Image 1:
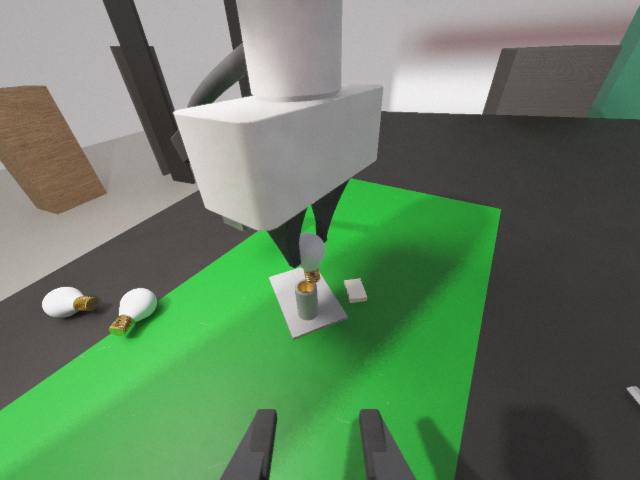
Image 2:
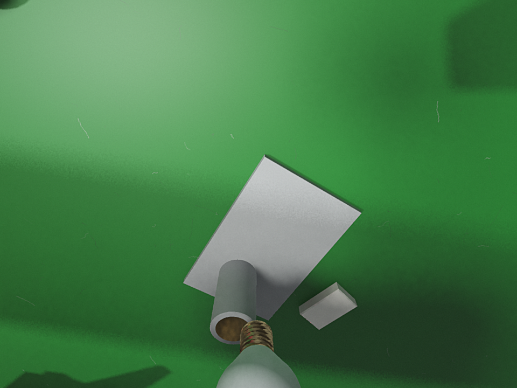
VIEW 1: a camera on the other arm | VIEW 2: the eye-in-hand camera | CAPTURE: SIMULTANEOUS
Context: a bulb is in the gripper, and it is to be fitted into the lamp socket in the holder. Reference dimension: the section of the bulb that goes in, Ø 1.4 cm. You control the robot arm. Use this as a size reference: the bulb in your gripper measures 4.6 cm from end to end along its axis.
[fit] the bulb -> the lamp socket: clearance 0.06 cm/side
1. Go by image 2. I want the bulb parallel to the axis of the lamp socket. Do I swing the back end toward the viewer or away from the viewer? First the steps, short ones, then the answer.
Leading end at (256,332)
20 mm back along its center line: (257,372)
If it were straight, that would be at (255,377)
The difference has a component of 4.9 px toward the viewer
At about 1.72 px/mm, that's 4.9 / 1.72 = 2.8 mm
Its back end leans asin(2.8 / 20) = 8° that way, so its leading end points away from the viewer
So: Away
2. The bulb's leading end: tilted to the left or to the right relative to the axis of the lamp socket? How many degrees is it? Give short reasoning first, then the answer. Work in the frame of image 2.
Leading end at (256,332)
20 mm back along its center line: (257,372)
If it were straight, that would be at (255,377)
The difference has a component of 1.2 px to the right
At about 2.69 px/mm, that's 1.2 / 2.69 = 0.4 mm
Its back end leans asin(0.4 / 20) = 1° that way, so its leading end points to the left
So: Left, 1°
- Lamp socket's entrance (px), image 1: (305,286)
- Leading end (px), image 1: (313,279)
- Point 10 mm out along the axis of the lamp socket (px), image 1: (304,278)
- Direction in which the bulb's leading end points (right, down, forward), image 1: [0.14, 0.86, 0.50]
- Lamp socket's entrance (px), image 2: (232,329)
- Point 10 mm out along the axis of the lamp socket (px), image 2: (231,349)
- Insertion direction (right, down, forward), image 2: [0.00, -0.44, 0.90]
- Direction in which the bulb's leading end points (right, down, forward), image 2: [-0.03, -0.31, 0.95]
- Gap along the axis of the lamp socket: 1.1 mm
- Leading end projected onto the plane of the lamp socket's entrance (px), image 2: (256,330)
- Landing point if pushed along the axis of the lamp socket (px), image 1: (313,280)
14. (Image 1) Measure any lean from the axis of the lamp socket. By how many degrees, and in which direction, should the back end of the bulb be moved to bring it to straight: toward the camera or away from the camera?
7°, toward the camera
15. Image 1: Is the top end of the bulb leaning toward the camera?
No
